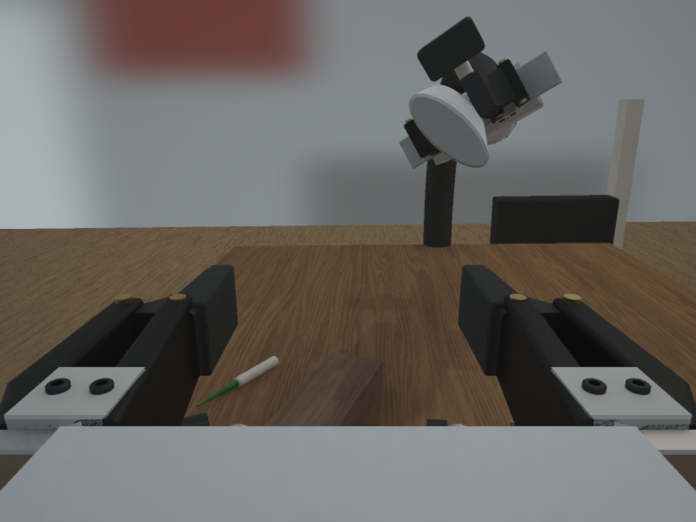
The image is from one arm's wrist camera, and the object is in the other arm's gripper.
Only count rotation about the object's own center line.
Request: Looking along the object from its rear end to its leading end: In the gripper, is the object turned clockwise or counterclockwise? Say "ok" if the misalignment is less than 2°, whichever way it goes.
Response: Clockwise
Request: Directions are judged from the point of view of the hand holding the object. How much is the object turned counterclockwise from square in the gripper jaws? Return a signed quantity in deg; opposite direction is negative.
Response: -18
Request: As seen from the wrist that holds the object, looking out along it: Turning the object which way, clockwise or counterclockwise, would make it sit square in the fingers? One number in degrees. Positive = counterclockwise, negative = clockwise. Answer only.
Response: +18
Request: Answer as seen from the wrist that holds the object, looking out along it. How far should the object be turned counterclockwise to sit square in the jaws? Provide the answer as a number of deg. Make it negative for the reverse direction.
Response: +18
